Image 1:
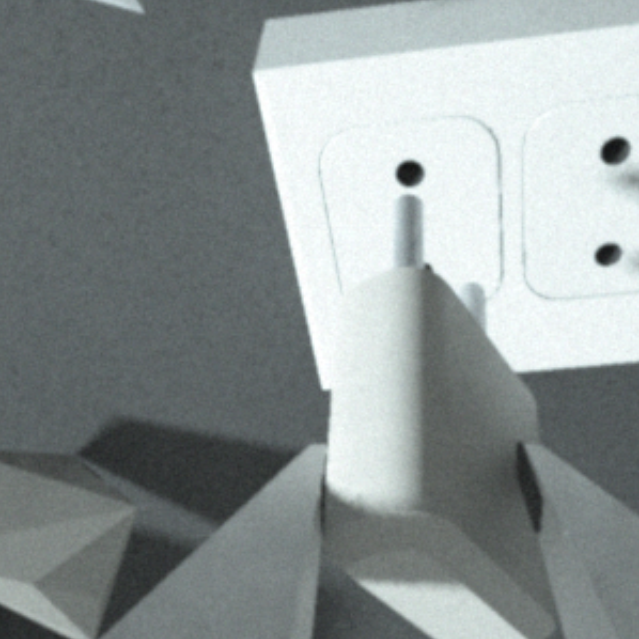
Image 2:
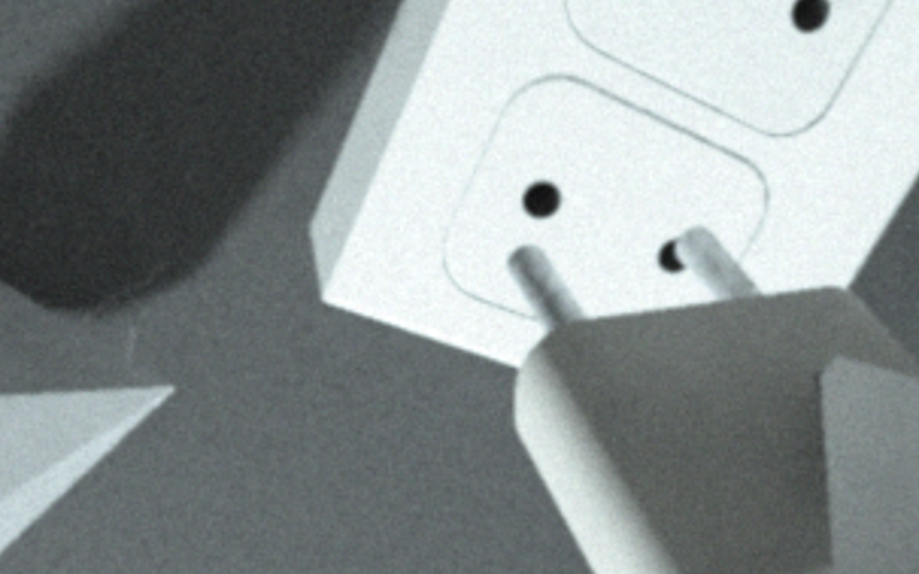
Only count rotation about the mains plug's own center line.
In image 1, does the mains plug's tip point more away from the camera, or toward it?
away
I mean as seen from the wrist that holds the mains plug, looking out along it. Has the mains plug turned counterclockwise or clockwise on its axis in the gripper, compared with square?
counterclockwise
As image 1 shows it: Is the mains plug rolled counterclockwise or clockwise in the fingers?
counterclockwise
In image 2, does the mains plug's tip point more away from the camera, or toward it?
away
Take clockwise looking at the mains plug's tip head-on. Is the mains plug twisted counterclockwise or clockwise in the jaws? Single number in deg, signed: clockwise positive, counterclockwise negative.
32
